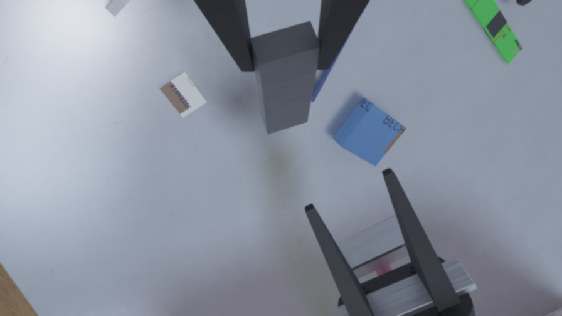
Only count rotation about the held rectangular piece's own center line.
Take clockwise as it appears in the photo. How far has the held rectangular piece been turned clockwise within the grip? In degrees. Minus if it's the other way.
-17

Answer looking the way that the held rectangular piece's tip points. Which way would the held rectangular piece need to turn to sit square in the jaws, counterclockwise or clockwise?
clockwise
